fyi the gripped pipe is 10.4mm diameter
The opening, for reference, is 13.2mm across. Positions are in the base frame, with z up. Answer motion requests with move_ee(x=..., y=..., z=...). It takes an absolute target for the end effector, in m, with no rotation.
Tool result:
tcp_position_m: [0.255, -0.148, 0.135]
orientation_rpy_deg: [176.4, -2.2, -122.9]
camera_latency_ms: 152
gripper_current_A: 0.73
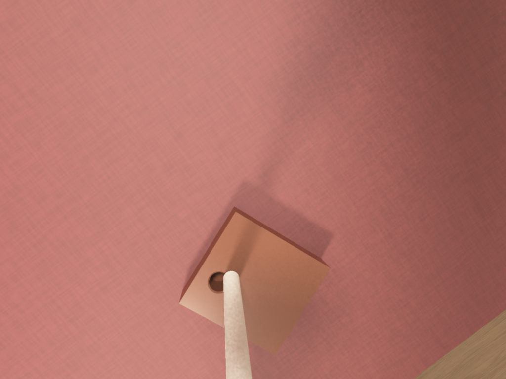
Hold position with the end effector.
move_ee(x=0.255, y=-0.148, z=0.135)
